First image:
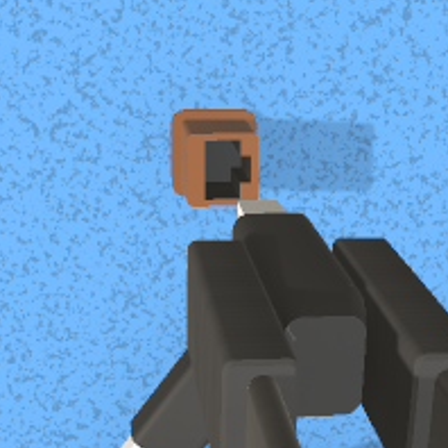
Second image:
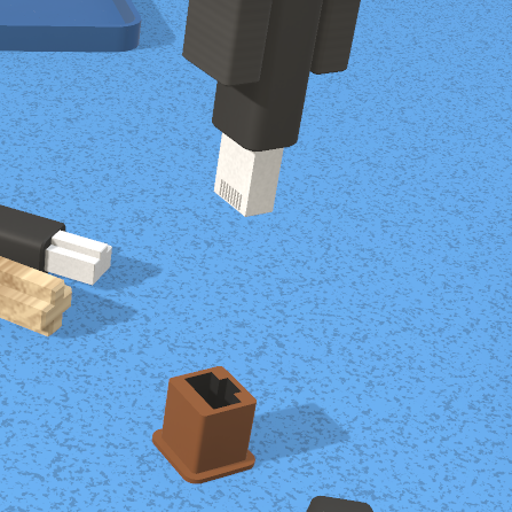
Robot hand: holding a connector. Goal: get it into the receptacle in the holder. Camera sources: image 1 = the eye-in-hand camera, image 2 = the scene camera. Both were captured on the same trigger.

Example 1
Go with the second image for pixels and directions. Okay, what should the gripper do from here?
It's lined up and straight, so push it straight in.
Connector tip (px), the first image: (256, 234)
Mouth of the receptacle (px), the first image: (222, 170)
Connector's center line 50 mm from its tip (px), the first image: (315, 350)
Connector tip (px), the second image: (242, 202)
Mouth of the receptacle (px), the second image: (212, 390)
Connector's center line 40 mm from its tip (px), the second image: (273, 9)
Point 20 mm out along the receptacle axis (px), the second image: (224, 314)
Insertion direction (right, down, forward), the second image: [-0.07, 0.84, 0.53]
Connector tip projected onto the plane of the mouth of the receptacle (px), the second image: (212, 390)
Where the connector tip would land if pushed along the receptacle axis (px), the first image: (222, 170)
